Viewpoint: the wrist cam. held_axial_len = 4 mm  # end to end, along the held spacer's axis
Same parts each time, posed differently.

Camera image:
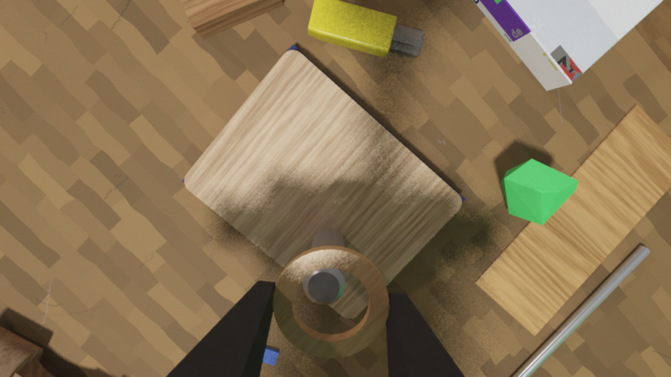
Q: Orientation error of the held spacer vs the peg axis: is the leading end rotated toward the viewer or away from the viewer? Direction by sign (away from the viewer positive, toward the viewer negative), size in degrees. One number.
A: 0.0

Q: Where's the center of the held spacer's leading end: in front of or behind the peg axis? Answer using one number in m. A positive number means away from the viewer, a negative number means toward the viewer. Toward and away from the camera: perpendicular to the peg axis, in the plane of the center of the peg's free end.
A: 0.000

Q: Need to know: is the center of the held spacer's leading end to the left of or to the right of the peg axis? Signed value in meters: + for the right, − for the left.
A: 0.003
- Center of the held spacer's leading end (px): [331, 299]
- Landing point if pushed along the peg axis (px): [331, 287]
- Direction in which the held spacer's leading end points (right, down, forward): [0.02, -0.17, 0.99]

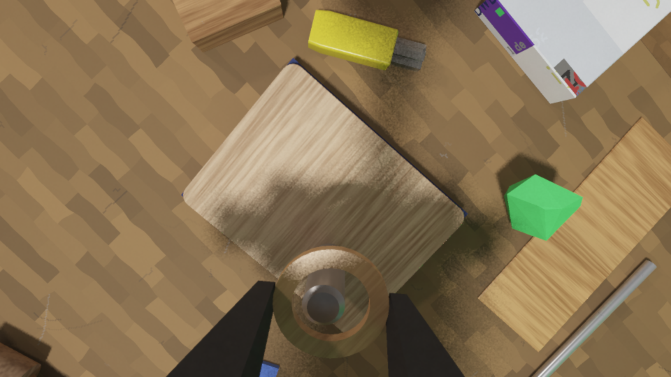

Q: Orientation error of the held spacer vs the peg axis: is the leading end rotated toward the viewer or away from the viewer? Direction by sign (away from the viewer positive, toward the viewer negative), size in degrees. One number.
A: -0.2

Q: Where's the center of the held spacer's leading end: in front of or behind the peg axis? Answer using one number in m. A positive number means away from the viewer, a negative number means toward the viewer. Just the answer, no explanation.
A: -0.006

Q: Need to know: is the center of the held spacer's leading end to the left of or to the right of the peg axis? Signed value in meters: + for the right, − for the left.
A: 0.002
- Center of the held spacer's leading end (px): [331, 299]
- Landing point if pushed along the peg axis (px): [331, 291]
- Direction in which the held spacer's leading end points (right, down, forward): [0.02, -0.17, 0.99]

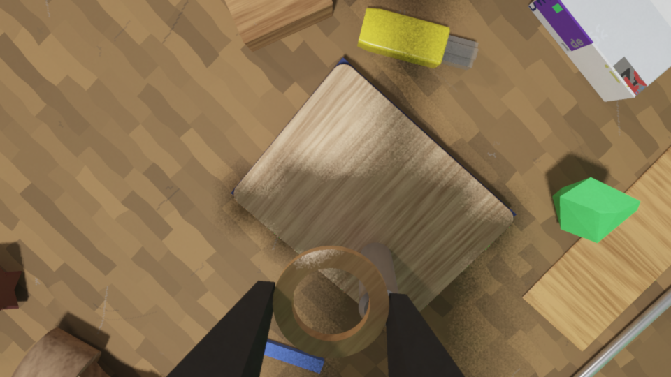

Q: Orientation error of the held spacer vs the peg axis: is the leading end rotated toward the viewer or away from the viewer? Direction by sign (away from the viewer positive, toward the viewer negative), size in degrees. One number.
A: 2.3

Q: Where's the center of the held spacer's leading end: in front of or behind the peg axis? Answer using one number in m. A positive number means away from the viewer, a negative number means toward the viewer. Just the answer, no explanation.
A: -0.009

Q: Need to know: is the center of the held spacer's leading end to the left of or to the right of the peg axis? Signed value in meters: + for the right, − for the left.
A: -0.017
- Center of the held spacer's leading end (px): [331, 299]
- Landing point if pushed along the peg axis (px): [333, 286]
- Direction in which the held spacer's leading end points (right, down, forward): [0.02, -0.17, 0.99]

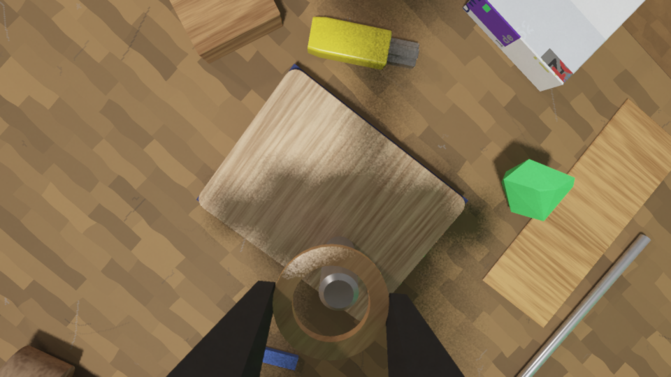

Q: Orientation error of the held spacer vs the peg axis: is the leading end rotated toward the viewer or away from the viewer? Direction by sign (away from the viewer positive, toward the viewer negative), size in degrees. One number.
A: 5.9

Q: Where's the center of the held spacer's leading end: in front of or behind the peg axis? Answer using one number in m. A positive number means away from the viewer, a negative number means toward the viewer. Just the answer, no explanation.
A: -0.006

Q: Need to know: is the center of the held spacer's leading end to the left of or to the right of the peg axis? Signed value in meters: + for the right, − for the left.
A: -0.003
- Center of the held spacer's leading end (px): [330, 299]
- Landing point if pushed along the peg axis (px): [332, 278]
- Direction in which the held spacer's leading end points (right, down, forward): [-0.04, -0.07, 1.00]

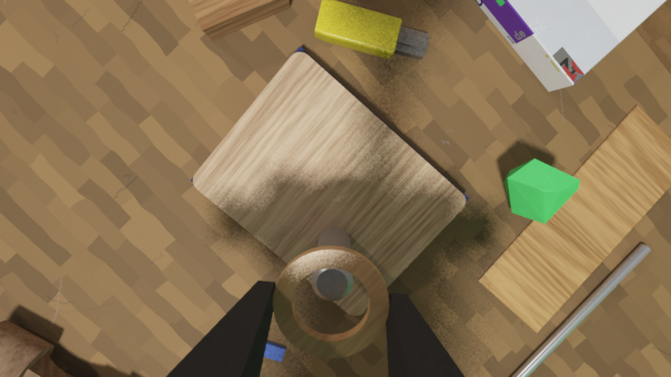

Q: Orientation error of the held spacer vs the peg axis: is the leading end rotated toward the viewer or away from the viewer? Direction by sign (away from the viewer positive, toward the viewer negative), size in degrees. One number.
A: 0.0

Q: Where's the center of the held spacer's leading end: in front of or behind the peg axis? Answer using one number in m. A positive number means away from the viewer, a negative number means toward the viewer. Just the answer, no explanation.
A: 0.000

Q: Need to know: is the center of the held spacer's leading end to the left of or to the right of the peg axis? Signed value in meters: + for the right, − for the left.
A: 0.000
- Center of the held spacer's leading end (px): [331, 299]
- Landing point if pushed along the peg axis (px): [332, 283]
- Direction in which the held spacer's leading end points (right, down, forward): [0.02, -0.17, 0.99]

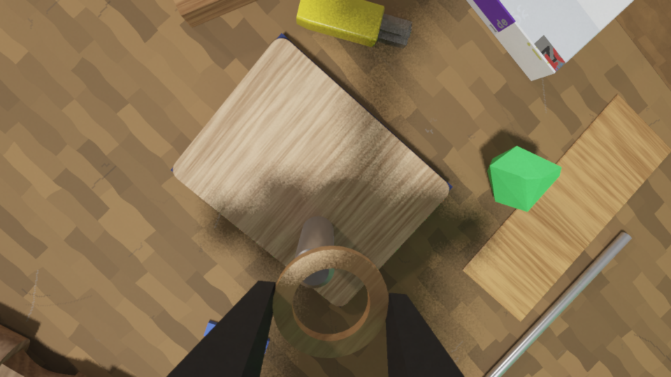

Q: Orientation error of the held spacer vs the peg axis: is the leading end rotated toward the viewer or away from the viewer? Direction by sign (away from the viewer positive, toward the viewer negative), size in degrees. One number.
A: -0.1

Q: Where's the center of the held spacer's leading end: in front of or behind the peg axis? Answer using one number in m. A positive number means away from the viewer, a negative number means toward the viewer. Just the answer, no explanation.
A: 0.005

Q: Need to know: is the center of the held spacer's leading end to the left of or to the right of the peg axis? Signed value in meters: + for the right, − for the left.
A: 0.007
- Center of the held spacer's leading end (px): [330, 299]
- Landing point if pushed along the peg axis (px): [330, 284]
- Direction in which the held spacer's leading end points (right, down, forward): [-0.09, -0.18, 0.98]

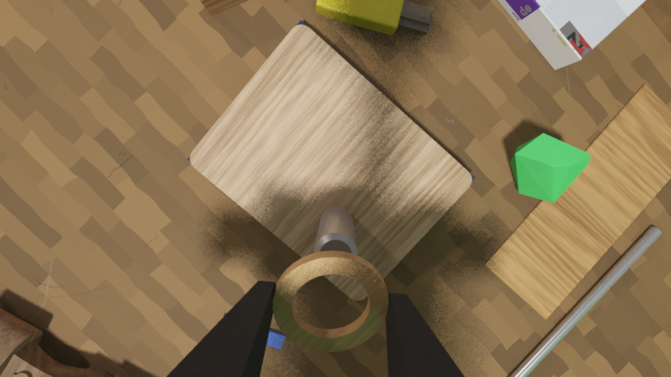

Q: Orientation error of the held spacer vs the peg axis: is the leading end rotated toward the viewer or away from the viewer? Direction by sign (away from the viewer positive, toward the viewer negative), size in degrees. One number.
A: -13.4

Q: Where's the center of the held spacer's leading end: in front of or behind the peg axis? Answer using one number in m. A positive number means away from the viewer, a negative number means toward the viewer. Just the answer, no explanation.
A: 0.013

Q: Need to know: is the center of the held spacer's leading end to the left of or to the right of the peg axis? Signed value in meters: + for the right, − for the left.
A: -0.001
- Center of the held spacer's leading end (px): [330, 299]
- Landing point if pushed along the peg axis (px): [331, 290]
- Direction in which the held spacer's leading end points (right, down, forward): [-0.06, -0.37, 0.93]

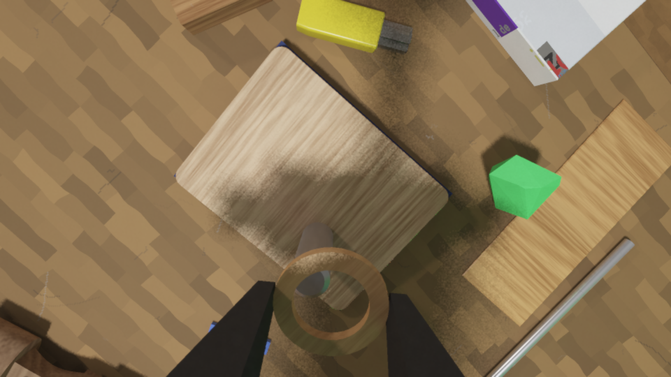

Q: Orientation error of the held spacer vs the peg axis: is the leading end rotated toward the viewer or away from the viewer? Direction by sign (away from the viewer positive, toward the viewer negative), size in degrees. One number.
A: -3.1

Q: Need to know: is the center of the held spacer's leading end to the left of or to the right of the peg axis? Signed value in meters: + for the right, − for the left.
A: 0.009
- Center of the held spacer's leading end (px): [331, 299]
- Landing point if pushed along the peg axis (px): [332, 281]
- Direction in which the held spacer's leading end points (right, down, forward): [0.04, -0.25, 0.97]
